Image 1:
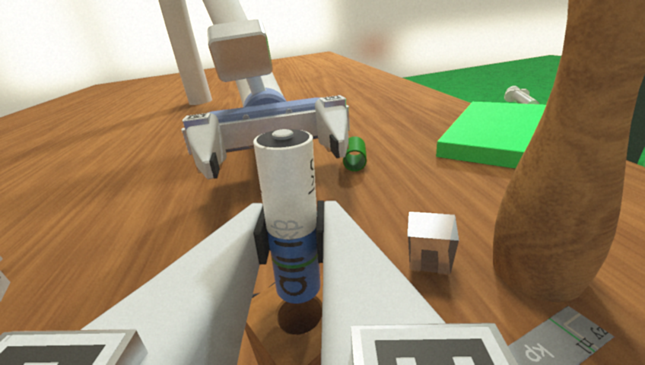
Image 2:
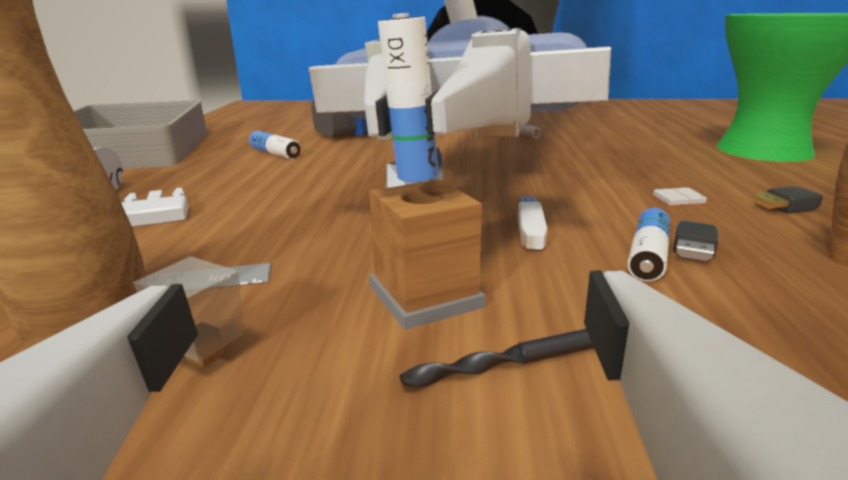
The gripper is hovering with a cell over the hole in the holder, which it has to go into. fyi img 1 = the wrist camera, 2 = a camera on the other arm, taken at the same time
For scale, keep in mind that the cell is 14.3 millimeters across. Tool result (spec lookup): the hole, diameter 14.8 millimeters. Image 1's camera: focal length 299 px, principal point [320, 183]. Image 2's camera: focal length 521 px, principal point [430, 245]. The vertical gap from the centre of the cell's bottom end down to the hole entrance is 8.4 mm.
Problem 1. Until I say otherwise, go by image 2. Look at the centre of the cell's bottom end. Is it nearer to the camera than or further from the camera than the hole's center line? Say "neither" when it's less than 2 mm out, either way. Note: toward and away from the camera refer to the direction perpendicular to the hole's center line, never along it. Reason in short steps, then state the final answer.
Image 2: tip at [417, 176], hole at [422, 196]
Image 1: tip at [298, 285], hole at [299, 312]
Let g be the gap along the axis, d the offset away from image 2's camera, and s the offset to the right in image 2
s ≈ -1.6 mm
In image 2 it looks 6.9 mm out along the axis: 0.94 g + 0.33 d = 6.9
In image 1 it looks 7.7 mm out along the axis: 0.63 g - 0.78 d = 7.7
Solving: g = 8.4 mm, d = -3.1 mm
=> nearer
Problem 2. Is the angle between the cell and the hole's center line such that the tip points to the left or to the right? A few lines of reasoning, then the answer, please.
Tip at [417, 176]
50 mm back along its center line: [401, 18]
If it were straight, that would be at [414, 17]
The difference has a component of 12.6 px to the left
At about 3.29 px/mm, that's 12.6 / 3.29 = 3.8 mm
Its tail end leans asin(3.8 / 50) = 4° that way, so its tip points to the right
=> right
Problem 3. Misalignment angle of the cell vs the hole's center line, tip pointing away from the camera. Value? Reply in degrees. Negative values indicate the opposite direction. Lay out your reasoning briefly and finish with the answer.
If it were straight, the cell would be seen about 73° from end-on
It's seen about 73° from end-on
Its tail end leans 73 - 73 = 0°
=> 0
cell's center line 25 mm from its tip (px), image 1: [291, 221]
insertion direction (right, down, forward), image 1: [0.11, 0.87, 0.48]
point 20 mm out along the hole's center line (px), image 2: [421, 140]
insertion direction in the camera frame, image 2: [0.01, 0.91, 0.42]
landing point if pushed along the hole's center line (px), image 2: [418, 199]
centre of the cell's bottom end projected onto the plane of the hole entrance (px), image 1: [302, 303]
